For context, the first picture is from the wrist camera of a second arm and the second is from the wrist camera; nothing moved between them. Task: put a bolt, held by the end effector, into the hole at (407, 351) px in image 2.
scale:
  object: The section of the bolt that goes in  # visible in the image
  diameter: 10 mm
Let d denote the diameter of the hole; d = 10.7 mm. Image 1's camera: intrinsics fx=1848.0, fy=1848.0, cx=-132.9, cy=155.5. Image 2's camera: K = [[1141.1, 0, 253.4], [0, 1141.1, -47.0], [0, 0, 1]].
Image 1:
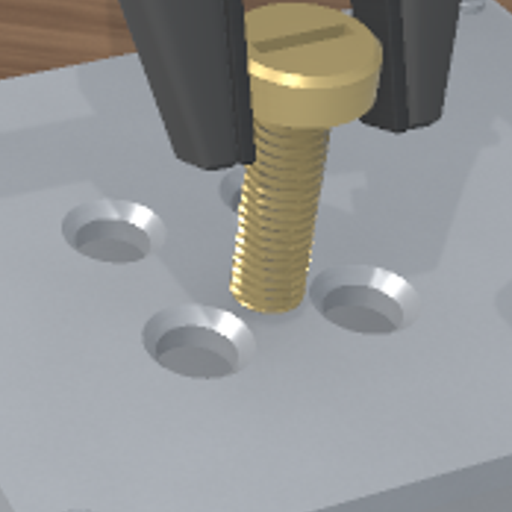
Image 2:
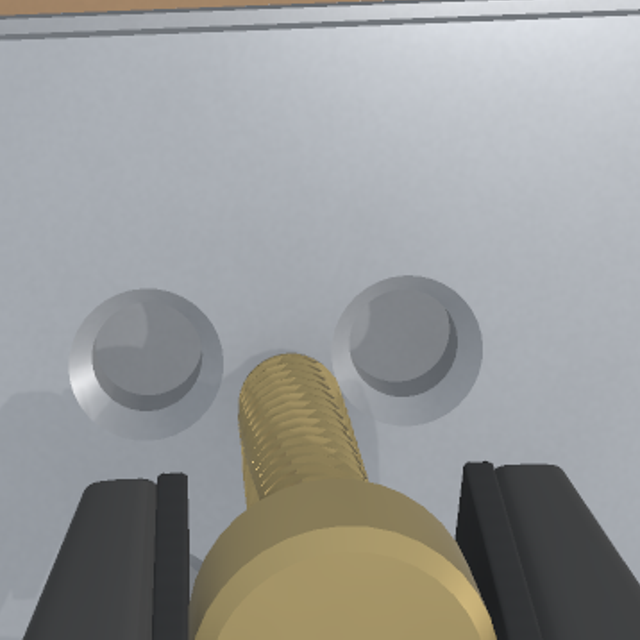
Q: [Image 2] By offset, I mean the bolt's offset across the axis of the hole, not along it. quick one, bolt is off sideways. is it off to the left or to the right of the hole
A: to the left

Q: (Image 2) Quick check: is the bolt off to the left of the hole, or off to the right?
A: It's off to the left.

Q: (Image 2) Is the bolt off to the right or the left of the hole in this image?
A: The left
